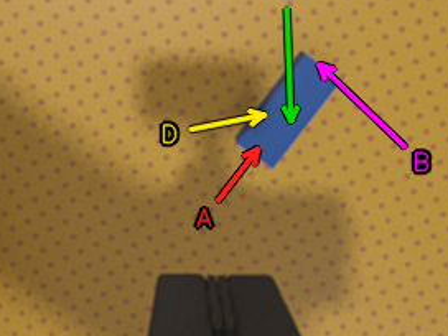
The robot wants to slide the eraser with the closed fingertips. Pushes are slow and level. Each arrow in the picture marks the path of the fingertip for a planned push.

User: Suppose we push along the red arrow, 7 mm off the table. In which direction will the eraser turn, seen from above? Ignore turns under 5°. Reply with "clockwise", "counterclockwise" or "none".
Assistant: none
